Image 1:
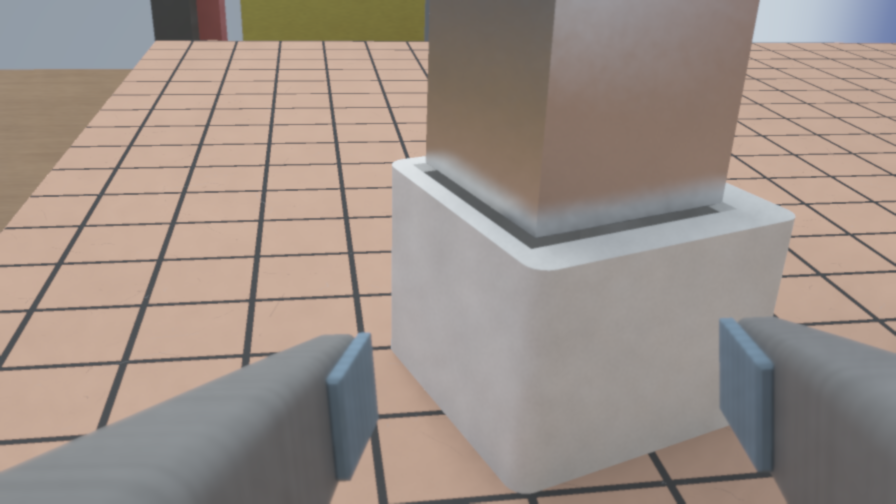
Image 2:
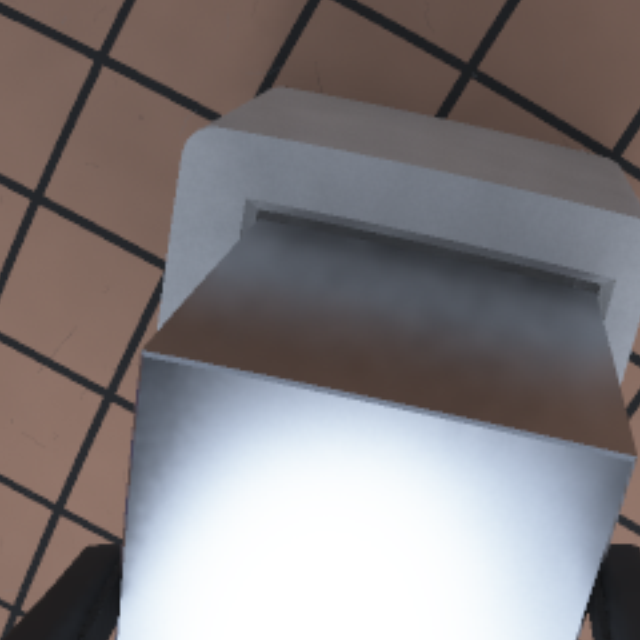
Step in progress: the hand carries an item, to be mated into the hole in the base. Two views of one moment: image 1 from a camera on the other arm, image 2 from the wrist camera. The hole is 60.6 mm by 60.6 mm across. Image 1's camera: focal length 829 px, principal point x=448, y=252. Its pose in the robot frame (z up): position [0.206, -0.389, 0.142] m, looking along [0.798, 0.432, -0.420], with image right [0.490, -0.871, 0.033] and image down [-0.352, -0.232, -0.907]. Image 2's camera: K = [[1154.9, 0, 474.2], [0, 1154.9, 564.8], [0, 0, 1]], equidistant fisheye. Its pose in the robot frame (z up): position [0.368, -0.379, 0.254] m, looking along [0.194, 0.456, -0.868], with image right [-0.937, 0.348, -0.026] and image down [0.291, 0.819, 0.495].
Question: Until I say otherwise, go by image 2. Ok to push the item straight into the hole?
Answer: Yes. It's lined up and straight, so push it straight in.

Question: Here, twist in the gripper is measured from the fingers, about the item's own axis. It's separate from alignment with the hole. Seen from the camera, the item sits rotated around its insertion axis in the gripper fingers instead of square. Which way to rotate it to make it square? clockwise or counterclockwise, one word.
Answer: counterclockwise

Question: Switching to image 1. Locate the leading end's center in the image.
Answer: x=566, y=182

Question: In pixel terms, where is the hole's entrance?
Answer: x=566, y=185

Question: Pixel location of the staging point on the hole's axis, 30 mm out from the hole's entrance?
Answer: x=577, y=78

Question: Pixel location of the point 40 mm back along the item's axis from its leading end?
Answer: x=581, y=36

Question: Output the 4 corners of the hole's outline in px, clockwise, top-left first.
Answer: x=421, y=165, x=590, y=142, x=726, y=207, x=533, y=244

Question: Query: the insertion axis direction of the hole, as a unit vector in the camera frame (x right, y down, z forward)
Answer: [-0.03, 0.91, 0.42]

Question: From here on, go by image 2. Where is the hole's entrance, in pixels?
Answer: x=393, y=407

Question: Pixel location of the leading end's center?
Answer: x=393, y=408

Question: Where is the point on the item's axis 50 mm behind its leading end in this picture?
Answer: x=361, y=542

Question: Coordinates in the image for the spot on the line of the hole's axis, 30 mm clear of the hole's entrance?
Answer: x=376, y=479

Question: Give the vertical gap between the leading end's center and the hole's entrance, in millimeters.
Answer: 0.8 mm

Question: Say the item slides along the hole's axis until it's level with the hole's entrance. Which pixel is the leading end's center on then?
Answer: x=393, y=407

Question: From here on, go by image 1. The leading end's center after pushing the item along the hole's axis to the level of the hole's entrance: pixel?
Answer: x=566, y=185
